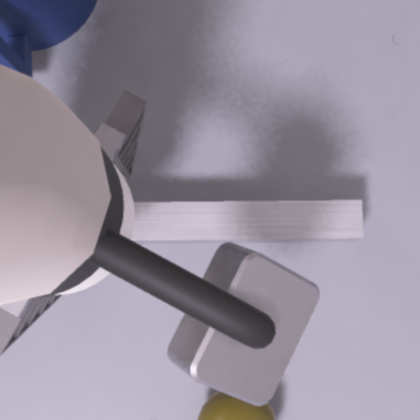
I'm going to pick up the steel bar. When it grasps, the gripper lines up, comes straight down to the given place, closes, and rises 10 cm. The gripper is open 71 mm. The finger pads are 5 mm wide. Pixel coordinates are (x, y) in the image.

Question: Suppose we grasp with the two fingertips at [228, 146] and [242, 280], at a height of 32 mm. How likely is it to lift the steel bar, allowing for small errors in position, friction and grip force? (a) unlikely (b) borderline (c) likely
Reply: a
